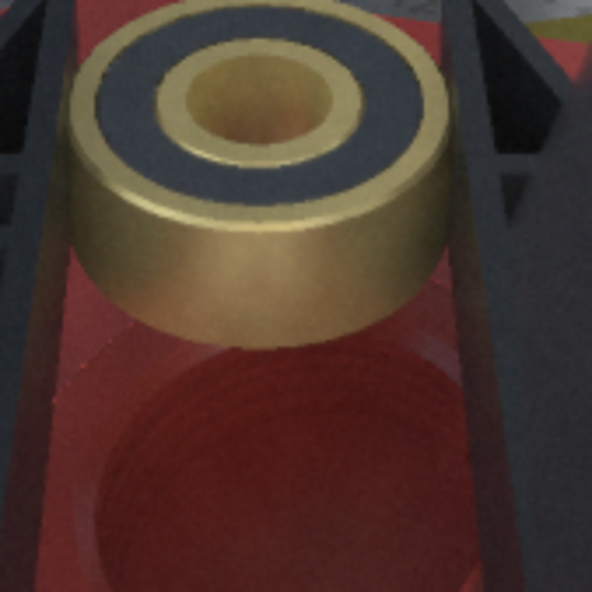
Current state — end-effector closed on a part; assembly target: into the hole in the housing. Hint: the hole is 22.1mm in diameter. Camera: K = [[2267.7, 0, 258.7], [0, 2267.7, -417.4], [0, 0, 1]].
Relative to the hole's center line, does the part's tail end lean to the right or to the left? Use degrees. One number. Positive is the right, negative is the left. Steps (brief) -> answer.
Leading end at [259, 213]
10 mm back along its center line: [259, 66]
If it were straight, that would be at [229, 79]
The difference has a component of 32.3 px to the right
At about 18.44 px/mm, that's 32.3 / 18.44 = 1.8 mm
Its tail end leans asin(1.8 / 10) = 10° that way, so its leading end points to the left
=> 10
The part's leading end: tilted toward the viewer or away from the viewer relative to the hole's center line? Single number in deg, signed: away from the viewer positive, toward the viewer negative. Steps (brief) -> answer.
If it were straight, the part would be seen about 46° from end-on
It's seen about 51° from end-on
Its tail end leans 51 - 46 = 5° away from the viewer, so its leading end points toward the viewer
=> -5
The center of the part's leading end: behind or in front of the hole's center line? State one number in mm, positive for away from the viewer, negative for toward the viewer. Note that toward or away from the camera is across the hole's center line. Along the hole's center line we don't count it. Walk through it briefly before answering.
Leading end at [259, 213], hole at [292, 478]
Gap along the axis ≈ 8.8 mm
Pushed straight in, it lands at [283, 324]
Its miss has a component of 152.0 px away from the viewer
Scale that way ≈ 14.15 px/mm
Offset = 152.0 / 14.15 = 10.7 mm
=> 10.7
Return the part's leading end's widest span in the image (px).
379
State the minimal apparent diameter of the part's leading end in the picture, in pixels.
249
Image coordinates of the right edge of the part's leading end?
[443, 194]
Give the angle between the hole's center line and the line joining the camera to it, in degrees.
40
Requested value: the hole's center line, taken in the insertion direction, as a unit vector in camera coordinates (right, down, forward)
[0.16, 0.86, 0.48]
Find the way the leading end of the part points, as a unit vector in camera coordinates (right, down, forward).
[0.00, 0.92, 0.40]
